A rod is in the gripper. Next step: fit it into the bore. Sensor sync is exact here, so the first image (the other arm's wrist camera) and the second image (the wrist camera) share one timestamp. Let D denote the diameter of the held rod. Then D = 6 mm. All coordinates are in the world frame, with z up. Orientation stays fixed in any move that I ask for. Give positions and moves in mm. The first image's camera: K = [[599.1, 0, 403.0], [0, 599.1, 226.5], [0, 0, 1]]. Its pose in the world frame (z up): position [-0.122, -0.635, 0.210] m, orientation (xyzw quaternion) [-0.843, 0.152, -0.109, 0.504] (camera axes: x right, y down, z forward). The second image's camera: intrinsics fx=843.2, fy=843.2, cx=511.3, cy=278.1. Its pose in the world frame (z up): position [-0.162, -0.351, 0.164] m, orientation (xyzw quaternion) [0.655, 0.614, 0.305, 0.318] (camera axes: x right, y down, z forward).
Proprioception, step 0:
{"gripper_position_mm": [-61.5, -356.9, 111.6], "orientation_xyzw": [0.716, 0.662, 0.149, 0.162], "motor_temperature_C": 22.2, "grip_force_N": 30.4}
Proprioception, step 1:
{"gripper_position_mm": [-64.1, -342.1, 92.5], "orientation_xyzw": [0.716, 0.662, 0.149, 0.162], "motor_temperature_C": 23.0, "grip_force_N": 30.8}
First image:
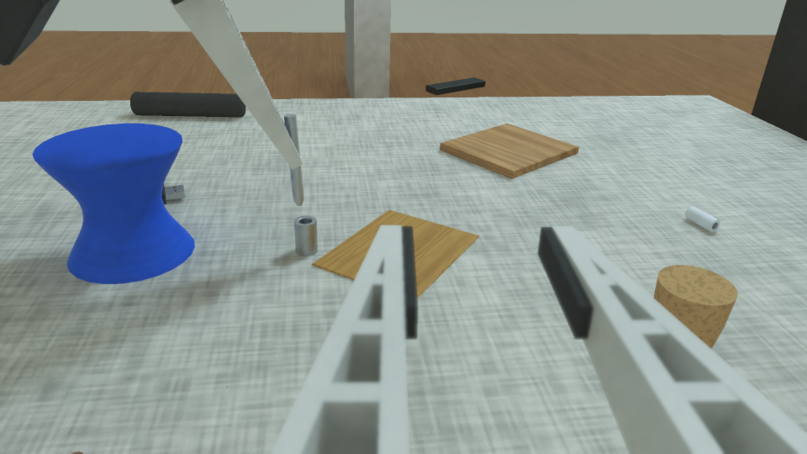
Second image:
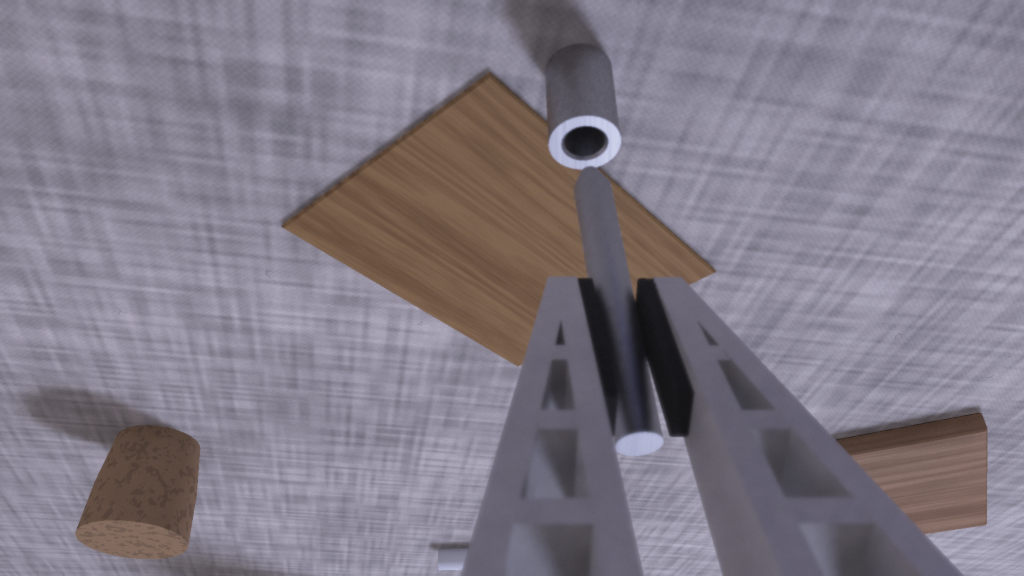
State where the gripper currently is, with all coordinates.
[-64.1, -342.1, 92.5]
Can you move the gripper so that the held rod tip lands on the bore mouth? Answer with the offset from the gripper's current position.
[2.8, -0.1, -9.8]
